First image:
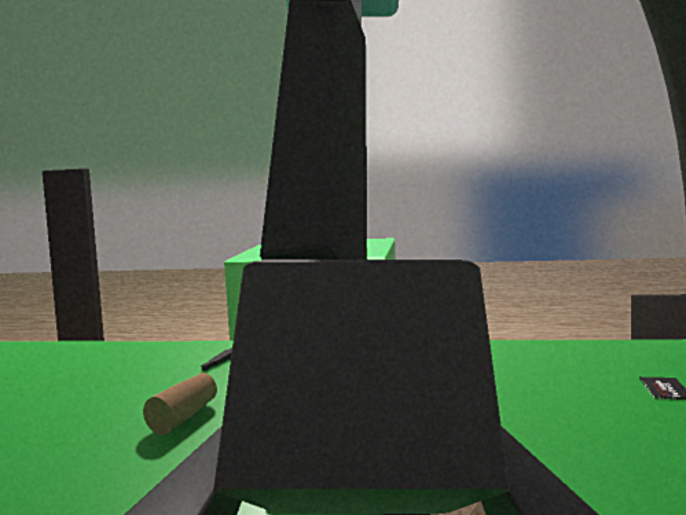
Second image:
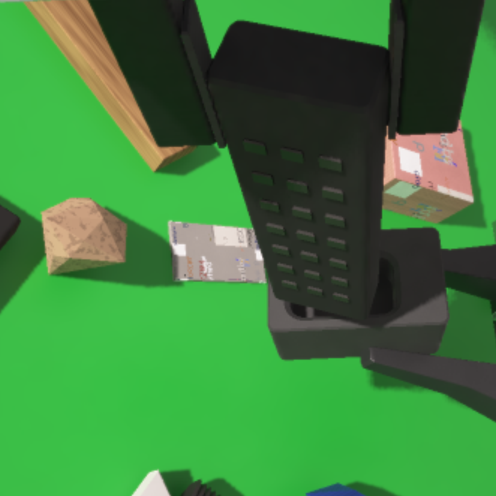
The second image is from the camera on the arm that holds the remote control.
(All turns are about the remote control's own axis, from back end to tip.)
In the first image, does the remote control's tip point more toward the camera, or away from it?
toward
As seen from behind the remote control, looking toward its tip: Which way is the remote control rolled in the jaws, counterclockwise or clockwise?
clockwise
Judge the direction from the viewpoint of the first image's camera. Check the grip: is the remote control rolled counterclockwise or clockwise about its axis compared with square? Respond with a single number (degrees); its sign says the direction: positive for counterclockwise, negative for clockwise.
+18
